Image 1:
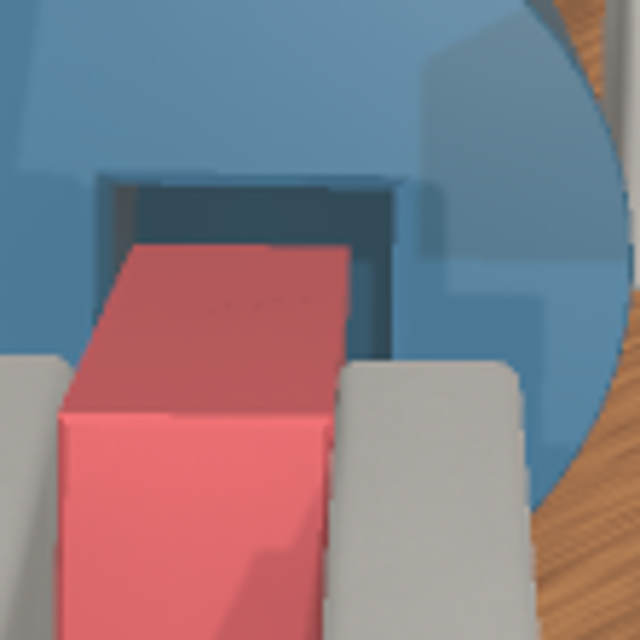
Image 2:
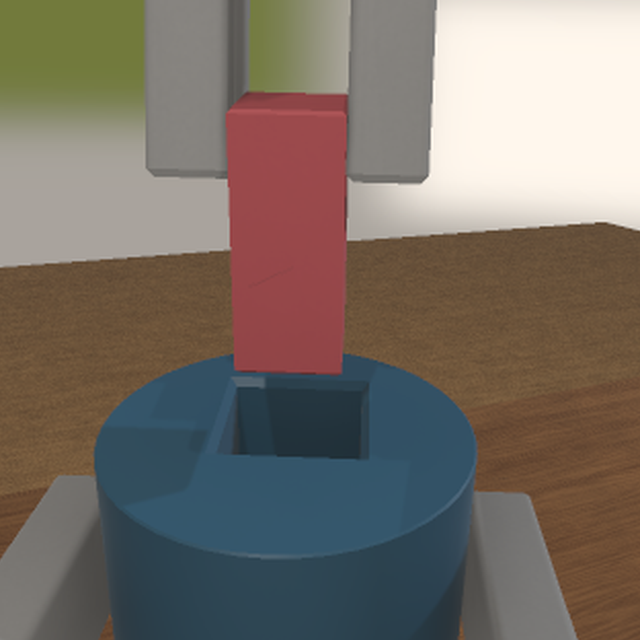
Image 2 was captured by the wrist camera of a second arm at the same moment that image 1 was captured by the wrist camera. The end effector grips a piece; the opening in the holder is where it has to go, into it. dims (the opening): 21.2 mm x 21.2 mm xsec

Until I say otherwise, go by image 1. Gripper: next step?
It's lined up and straight, so push it straight in.
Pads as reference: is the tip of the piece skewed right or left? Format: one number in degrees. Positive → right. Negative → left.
0
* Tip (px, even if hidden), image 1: [240, 349]
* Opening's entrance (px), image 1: [251, 329]
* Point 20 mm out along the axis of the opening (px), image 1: [230, 418]
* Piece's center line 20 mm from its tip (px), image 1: [217, 448]
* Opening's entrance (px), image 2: [293, 414]
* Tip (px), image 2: [292, 351]
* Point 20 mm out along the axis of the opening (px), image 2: [293, 295]
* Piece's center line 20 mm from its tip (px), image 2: [292, 221]
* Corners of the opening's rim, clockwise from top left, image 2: [236, 380], [362, 384], [360, 454], [214, 449]
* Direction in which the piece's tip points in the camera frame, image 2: [-0.02, 0.92, 0.39]
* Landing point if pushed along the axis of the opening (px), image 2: [292, 421]
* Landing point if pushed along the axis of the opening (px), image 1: [251, 300]
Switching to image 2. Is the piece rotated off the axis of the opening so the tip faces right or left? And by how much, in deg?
0 degrees
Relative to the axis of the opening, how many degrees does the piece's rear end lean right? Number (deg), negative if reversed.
0
